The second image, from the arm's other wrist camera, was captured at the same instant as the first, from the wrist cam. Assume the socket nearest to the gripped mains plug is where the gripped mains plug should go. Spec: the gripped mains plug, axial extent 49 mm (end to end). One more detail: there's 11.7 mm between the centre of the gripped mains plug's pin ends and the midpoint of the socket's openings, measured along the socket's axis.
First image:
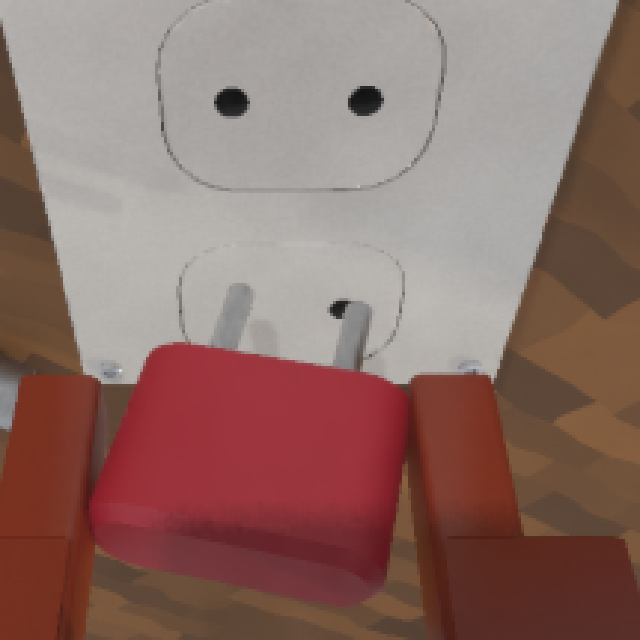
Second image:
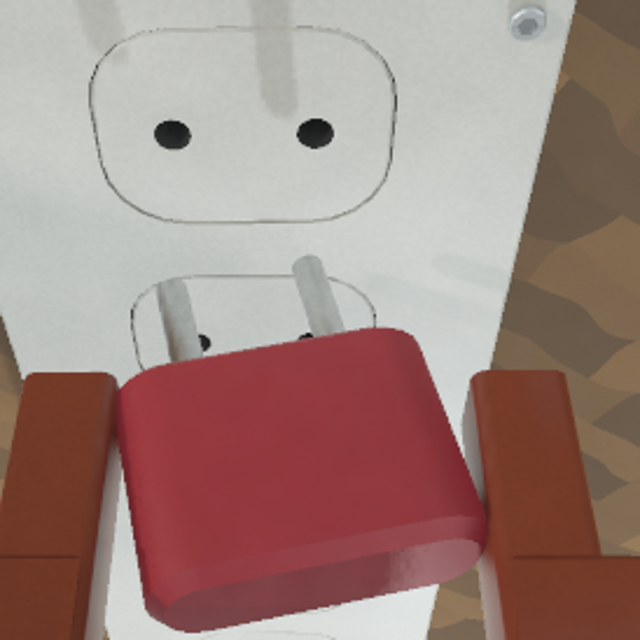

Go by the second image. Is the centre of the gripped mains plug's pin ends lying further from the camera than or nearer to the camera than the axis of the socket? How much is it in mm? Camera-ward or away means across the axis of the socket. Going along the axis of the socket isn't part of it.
Further, 14.7 mm
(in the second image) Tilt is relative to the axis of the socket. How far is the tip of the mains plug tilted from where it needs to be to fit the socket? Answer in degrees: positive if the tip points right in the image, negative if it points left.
-13°
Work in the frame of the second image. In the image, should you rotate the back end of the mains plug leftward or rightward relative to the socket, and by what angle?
Leftward, 13°
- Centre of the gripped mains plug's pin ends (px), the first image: (300, 299)
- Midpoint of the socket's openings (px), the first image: (289, 309)
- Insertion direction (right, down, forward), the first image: [0.02, -0.80, 0.60]
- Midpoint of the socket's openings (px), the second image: (243, 134)
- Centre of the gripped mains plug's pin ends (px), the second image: (238, 275)
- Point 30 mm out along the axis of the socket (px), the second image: (237, 300)
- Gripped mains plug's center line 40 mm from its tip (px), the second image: (306, 520)
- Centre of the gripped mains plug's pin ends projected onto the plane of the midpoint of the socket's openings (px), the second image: (241, 216)
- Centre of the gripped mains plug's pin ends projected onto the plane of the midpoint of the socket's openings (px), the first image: (298, 248)
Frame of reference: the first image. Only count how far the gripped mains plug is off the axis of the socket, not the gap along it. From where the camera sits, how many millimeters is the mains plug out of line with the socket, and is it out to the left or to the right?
1.9 mm, to the right
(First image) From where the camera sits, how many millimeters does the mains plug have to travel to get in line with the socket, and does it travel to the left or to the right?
1.9 mm, to the left
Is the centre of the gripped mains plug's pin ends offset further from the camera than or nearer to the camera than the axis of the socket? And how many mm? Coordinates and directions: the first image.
Nearer, 14.6 mm
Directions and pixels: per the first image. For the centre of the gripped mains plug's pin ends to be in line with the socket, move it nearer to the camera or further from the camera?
Further
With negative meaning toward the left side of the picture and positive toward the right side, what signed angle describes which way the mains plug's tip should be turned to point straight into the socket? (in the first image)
-13°
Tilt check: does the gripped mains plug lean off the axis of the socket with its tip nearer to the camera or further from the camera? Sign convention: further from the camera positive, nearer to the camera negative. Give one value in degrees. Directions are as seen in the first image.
2
